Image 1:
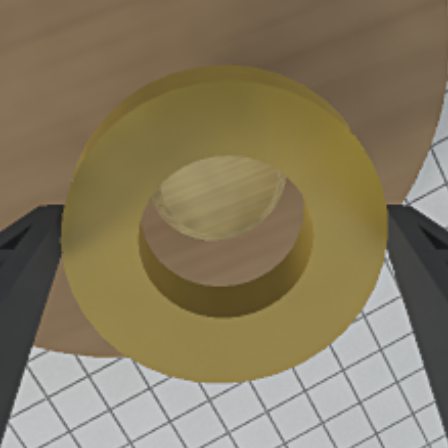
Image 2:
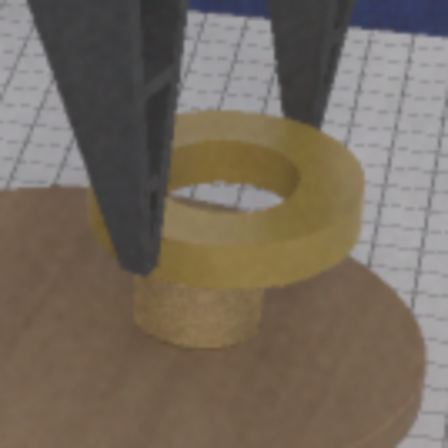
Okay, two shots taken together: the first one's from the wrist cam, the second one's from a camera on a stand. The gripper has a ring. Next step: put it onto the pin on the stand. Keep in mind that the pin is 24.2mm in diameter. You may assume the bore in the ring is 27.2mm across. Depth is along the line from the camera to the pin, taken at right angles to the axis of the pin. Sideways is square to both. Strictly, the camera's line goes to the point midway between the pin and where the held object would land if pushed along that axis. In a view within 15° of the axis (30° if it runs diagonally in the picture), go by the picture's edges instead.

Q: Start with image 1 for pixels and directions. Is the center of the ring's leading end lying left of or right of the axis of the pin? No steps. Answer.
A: Left
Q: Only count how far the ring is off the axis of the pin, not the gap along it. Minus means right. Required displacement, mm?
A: -2 mm
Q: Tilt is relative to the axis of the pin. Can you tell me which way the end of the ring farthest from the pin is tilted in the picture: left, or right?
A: Left
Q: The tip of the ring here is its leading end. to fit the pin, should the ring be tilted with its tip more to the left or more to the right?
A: left
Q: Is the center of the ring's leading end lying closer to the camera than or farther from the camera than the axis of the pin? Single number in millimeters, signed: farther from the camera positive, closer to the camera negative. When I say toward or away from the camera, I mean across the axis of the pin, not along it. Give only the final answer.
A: 4
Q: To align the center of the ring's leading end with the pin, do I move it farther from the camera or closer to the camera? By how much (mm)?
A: Closer, 4 mm
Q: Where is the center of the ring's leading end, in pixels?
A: (222, 211)
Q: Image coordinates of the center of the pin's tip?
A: (219, 179)
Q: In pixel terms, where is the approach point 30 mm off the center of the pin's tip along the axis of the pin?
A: (254, 264)
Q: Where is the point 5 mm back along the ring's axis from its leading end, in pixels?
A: (224, 225)
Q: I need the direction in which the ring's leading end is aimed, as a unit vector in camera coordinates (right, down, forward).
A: [-0.06, -0.21, 0.97]
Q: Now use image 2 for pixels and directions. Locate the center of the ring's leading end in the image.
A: (224, 219)
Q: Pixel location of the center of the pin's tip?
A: (204, 229)
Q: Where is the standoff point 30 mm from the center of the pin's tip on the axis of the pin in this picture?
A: (216, 88)
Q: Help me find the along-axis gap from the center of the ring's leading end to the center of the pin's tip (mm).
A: 4 mm
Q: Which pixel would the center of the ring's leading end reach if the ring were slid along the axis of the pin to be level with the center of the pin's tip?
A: (222, 236)
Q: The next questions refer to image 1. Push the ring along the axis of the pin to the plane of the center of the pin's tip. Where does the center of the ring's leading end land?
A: (219, 202)
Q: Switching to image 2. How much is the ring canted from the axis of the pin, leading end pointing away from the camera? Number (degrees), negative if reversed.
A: 5
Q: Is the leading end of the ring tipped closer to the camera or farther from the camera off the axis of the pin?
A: Farther
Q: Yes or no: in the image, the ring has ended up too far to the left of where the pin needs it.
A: No
